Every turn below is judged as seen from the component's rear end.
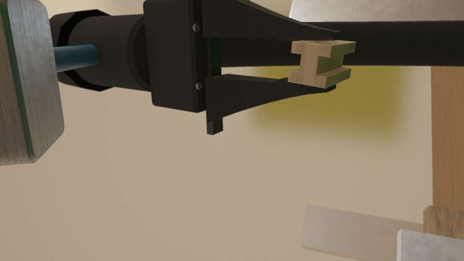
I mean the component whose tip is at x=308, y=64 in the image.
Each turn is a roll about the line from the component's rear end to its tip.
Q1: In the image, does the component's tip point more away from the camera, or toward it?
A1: toward
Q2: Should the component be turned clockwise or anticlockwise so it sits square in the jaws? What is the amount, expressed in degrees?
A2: clockwise, 5°
